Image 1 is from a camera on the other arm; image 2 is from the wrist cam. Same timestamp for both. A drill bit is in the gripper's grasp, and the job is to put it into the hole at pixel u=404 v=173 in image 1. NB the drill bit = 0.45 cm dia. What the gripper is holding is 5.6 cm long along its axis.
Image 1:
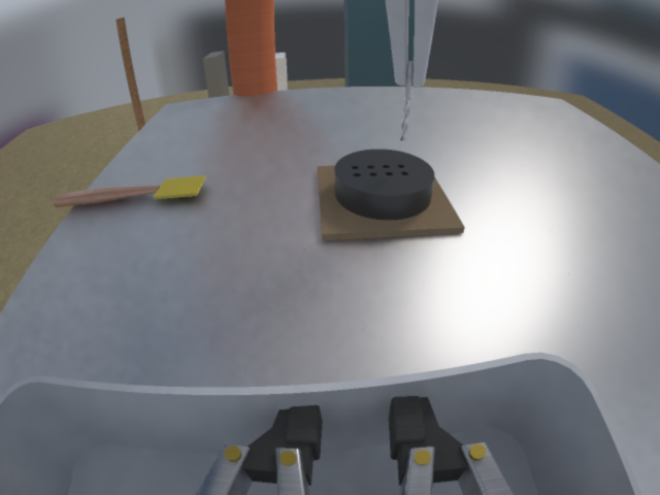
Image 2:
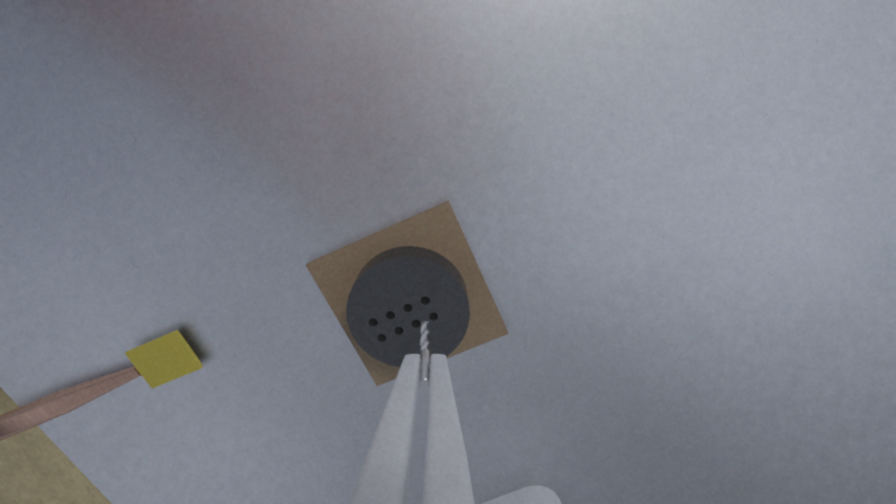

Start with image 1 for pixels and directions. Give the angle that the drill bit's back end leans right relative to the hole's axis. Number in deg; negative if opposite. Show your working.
Leading end at [403, 140]
50 mm back along its center line: [410, 71]
If it were straight, that would be at [407, 71]
The difference has a component of 2.6 px right
At about 1.54 px/mm, that's 2.6 / 1.54 = 1.7 mm
Its back end leans asin(1.7 / 50) = 2° that way, so its leading end points left
Answer: +2
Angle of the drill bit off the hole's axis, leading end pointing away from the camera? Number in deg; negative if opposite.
-1
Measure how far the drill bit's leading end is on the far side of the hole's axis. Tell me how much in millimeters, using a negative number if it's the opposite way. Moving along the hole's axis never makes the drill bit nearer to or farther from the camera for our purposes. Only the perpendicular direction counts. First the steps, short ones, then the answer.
Image 1: leading end at [403, 140], hole at [404, 173]
Image 2: leading end at [424, 322], hole at [433, 316]
Let g be the gap along the axis, d the offset away from image 1's camera, and s the offset to the right in image 1
s ≈ -3.2 mm
In image 1 it looks 23.3 mm out along the axis: 0.89 g + 0.46 d = 23.3
In image 2 it looks 3.4 mm out along the axis: 0.46 g - 0.88 d - 0.16 s = 3.4
Solving: g = 21.9 mm, d = 8.2 mm
Answer: +8.2
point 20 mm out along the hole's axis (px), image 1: [407, 147]
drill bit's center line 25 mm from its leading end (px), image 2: [424, 345]
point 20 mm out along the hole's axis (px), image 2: [433, 333]
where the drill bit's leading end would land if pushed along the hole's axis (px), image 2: [425, 304]
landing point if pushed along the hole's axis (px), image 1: [400, 167]
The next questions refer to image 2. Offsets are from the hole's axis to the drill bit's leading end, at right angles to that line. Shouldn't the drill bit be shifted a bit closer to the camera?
No
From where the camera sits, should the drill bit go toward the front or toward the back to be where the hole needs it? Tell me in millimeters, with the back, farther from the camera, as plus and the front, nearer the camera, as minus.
+7.5 mm
